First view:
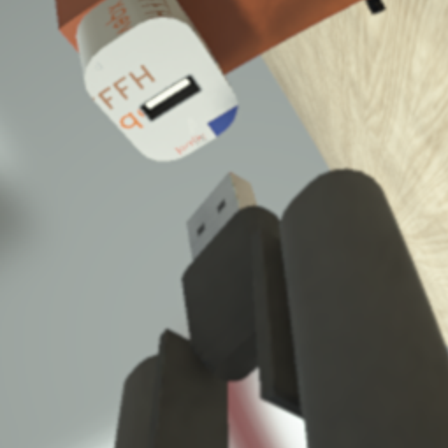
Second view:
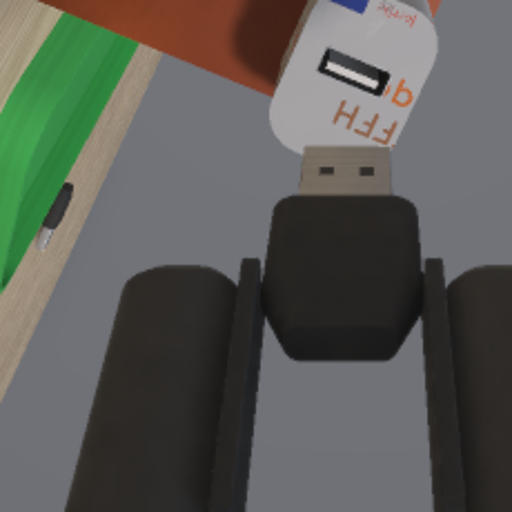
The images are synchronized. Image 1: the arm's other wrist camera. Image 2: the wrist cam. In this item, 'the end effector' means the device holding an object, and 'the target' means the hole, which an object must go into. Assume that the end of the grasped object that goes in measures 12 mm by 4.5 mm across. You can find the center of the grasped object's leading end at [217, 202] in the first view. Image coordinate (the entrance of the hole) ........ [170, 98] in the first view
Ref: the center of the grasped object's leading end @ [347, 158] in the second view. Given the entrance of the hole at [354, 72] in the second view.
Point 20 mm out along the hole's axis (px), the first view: [193, 155]
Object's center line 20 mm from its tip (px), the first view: [237, 287]
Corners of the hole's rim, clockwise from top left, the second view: [327, 46], [391, 73], [380, 97], [316, 71]
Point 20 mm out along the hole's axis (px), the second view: [353, 120]
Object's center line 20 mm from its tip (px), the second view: [343, 263]
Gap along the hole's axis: 34 mm
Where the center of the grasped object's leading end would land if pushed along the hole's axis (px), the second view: [350, 70]
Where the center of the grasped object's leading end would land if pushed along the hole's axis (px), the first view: [173, 96]

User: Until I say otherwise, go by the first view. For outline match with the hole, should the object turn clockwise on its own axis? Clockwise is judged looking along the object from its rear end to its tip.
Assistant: Yes

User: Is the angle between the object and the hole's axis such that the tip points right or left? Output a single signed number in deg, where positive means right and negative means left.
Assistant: 5

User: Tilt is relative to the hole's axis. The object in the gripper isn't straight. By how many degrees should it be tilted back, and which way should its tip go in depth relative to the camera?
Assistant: 8°, tip toward the camera

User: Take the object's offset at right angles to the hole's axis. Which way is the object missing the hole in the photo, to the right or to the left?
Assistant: It's missing it to the right.

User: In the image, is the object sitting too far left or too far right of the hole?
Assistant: Right

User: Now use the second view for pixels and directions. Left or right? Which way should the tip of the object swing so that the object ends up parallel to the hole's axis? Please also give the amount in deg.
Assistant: 0 deg
